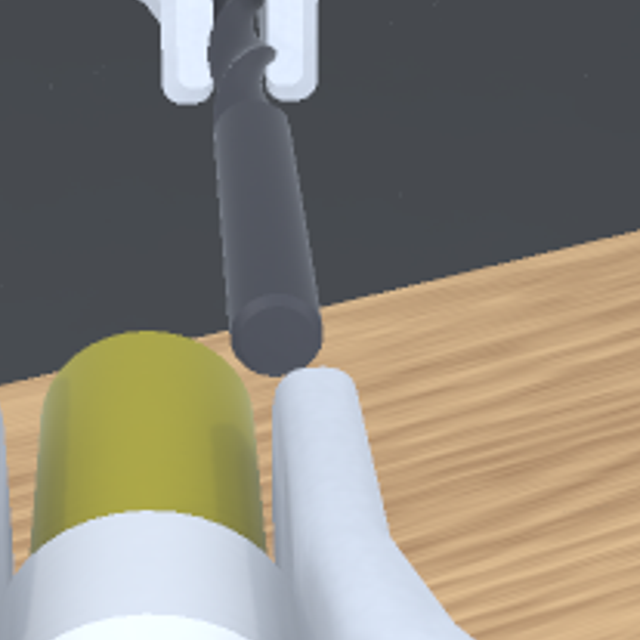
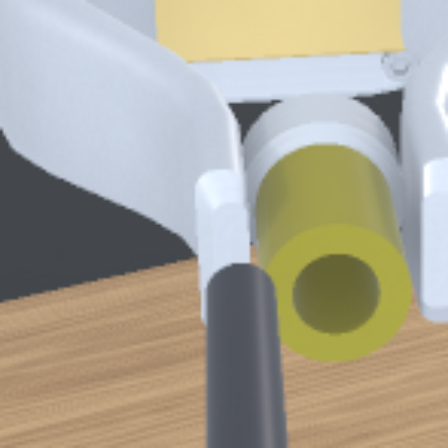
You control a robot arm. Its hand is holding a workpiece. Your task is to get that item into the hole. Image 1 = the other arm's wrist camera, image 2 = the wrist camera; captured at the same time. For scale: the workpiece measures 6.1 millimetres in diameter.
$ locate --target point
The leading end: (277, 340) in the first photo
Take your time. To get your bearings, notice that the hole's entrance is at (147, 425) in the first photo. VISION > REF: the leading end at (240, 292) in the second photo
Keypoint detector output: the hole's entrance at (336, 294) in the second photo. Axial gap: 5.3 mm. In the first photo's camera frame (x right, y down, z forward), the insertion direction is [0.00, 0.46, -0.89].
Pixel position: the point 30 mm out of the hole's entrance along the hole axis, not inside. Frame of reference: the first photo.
(145, 225)
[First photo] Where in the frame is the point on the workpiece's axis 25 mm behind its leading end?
(258, 186)
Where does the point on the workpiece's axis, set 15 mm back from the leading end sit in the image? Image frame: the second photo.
(244, 369)
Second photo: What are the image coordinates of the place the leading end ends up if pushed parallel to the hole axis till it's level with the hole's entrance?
(239, 268)
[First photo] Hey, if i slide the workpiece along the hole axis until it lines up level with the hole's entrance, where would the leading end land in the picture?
(282, 380)
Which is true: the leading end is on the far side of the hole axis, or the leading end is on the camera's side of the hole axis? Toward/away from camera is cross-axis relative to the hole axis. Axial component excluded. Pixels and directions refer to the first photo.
camera's side
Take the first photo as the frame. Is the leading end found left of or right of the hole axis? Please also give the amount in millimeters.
8.7 mm right
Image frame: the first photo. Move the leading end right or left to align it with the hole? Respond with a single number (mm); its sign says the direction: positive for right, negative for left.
-8.7
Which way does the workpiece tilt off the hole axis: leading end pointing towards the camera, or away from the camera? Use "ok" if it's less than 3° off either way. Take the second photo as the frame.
ok
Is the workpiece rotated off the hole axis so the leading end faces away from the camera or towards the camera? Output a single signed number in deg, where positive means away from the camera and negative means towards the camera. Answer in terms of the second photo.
-0.4
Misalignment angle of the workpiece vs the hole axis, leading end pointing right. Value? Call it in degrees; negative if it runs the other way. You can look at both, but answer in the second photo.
0.2
